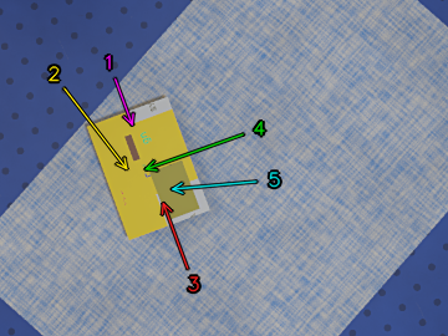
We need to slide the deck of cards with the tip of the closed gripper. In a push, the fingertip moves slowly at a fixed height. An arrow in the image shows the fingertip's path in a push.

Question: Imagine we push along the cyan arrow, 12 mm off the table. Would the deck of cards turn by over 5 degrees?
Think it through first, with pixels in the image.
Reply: The push goes from (256, 181) to (172, 189).
In the image, it goes mostly left.
The center of mass is at (148, 167).
The push's line passes below the center of mass.
Pushing left, below the center of mass, turns it clockwise.
Answer: Yes.
